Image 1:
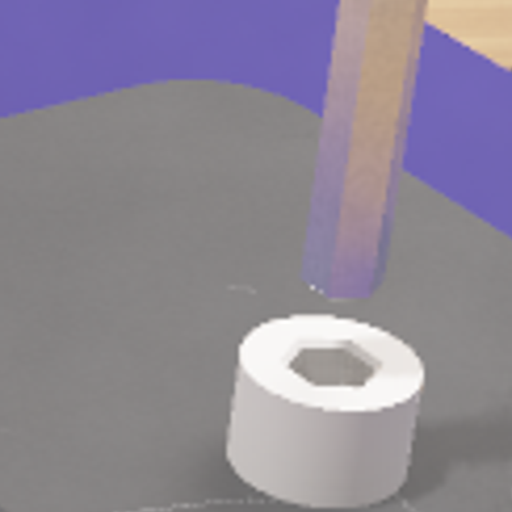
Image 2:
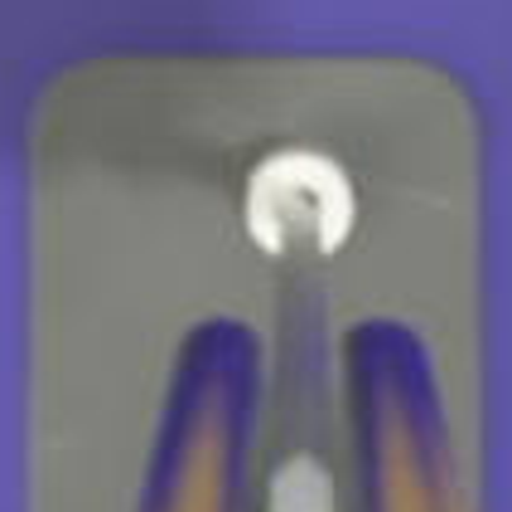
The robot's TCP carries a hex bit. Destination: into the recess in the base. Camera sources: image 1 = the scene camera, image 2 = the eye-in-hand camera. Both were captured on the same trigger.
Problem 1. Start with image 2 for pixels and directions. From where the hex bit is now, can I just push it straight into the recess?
Yes. It's lined up and straight, so guide it straight in.
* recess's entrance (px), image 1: [331, 362]
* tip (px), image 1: [341, 284]
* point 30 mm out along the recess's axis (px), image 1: [384, 21]
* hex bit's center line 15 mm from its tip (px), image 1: [366, 113]
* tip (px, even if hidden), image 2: [300, 223]
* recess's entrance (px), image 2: [299, 208]
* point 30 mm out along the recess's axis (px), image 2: [298, 275]
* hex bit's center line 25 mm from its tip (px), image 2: [300, 282]
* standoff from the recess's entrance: 7.2 mm
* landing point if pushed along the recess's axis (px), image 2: [300, 208]
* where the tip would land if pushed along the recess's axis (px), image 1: [329, 362]
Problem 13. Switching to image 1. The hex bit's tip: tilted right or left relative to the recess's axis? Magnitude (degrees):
0°
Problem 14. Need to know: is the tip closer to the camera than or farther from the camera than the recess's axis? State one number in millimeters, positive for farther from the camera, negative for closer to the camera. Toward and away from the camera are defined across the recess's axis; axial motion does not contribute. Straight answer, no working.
0.0
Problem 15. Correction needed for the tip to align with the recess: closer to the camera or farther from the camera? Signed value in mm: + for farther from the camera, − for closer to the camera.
0.0
